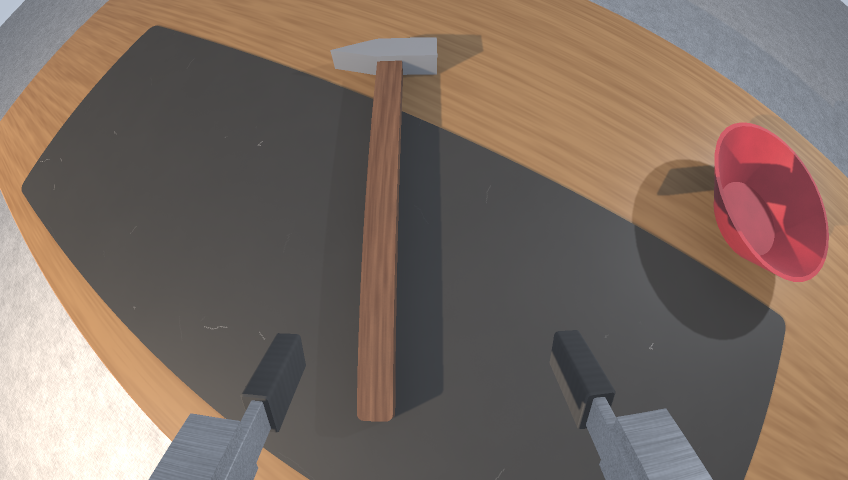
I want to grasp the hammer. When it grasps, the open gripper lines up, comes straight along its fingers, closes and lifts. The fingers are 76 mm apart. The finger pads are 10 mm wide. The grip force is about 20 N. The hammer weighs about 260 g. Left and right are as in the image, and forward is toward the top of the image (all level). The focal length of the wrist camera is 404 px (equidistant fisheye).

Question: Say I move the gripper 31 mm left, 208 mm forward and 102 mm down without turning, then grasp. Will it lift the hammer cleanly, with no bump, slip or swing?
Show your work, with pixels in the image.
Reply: Open fingertips: (335, 78) and (435, 75)
Their height above the table: 7 mm
Way in: clear.
The fingers overlap it by 15 mm from their tips.
Width at the pads: 18 mm
Once gripped, the pads press on it head-on.
Weight: about 260 g
Center of mass: (392, 76)
The pads can hold that.
Answer: Yes.

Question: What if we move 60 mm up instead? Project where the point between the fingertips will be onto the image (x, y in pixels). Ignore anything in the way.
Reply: (427, 317)

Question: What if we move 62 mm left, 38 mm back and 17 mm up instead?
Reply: (204, 468)
